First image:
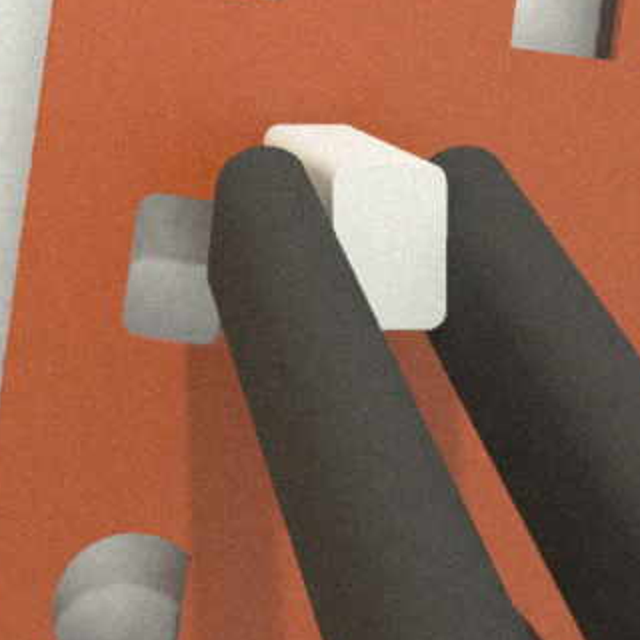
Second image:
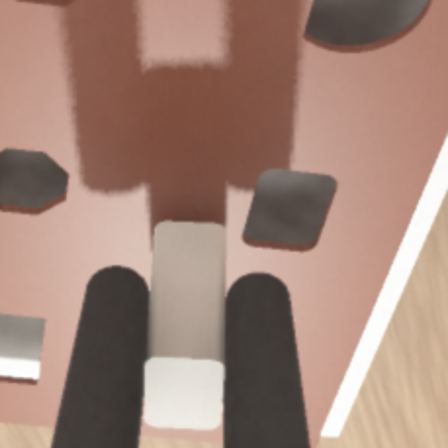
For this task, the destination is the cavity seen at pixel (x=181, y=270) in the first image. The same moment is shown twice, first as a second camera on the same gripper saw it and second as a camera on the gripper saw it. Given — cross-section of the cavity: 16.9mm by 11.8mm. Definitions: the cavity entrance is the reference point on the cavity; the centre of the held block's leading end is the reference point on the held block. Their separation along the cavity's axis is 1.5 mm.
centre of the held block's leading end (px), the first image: [311, 194]
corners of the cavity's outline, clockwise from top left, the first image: [139, 190], [242, 205], [222, 350], [120, 335]
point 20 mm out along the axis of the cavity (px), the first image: [212, 316]
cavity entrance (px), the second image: [288, 211]
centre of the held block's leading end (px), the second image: [189, 258]
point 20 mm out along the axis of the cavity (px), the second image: [298, 317]
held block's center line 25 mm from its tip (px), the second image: [183, 391]
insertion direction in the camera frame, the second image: [0.02, -0.70, 0.71]
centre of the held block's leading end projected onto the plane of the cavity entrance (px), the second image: [189, 251]
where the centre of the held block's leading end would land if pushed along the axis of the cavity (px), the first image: [308, 192]
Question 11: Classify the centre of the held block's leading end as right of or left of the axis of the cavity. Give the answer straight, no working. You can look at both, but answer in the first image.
right
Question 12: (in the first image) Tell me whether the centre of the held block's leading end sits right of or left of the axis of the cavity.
right
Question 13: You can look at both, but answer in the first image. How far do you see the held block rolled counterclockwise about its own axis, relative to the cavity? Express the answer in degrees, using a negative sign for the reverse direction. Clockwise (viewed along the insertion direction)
7.7
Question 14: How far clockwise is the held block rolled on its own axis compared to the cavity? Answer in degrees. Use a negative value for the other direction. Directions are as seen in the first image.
-7.7
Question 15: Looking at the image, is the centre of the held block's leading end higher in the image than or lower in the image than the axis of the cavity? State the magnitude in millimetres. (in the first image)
higher, 9.1 mm
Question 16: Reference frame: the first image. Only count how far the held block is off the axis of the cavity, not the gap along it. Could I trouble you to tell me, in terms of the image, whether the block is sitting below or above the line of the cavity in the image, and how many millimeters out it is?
Above, 9.1 mm
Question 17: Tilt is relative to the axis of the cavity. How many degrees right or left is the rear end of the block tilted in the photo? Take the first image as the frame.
2.4° right.
